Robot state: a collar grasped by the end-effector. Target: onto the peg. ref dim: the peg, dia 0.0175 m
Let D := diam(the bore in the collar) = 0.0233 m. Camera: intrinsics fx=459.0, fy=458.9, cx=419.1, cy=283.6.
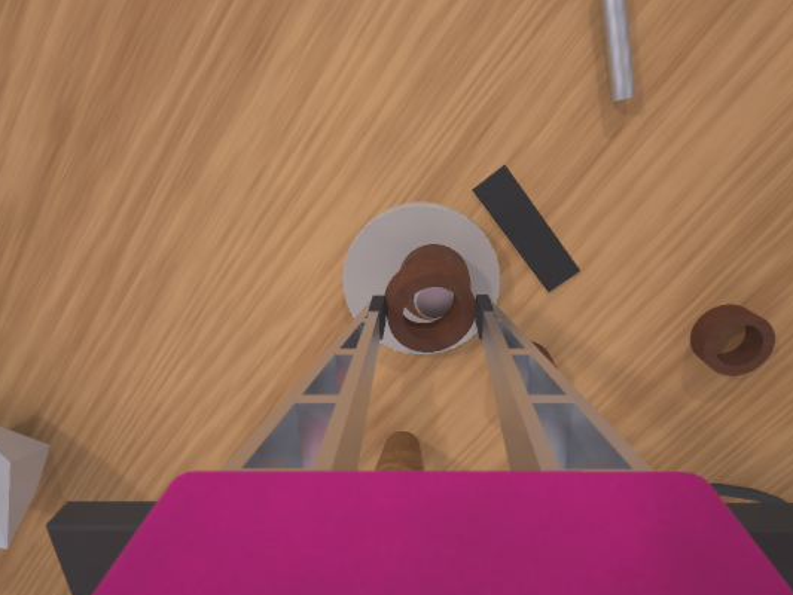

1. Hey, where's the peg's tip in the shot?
x=434, y=302

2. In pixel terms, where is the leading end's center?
x=426, y=298

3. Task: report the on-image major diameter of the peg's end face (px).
35 px

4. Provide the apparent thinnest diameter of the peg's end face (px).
32 px

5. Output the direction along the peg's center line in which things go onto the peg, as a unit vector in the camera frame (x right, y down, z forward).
[0.03, -0.32, 0.95]

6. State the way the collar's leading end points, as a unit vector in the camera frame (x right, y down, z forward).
[-0.18, -0.42, 0.89]

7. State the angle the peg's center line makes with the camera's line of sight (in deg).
21°

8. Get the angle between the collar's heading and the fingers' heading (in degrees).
12°

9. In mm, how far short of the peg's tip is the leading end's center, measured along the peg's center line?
7.3 mm

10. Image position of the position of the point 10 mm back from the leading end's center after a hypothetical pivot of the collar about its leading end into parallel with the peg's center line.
x=425, y=307

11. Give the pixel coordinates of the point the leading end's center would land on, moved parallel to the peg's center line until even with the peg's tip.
x=426, y=292

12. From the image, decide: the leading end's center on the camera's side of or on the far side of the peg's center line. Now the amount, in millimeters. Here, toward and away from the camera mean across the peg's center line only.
Camera's side, 4.3 mm

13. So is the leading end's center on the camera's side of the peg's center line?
Yes

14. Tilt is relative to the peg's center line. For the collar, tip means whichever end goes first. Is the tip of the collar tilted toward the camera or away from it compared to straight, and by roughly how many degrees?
Toward the camera, 7°

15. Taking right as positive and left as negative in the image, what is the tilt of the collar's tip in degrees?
-12°
